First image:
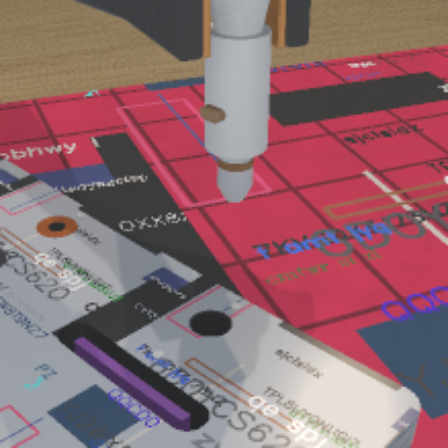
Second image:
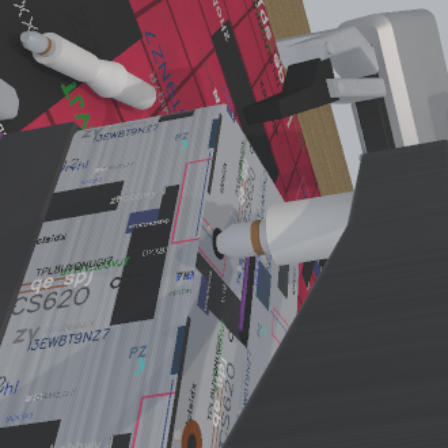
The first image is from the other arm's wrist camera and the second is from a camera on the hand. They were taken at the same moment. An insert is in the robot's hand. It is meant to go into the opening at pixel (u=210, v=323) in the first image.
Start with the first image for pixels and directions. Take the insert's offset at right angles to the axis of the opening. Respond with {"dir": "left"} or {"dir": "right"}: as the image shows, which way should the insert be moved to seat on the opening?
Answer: {"dir": "left"}

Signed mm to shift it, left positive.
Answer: 3.7 mm

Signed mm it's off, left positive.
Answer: -3.7 mm

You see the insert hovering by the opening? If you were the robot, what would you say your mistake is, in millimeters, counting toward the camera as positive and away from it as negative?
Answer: -26.9 mm
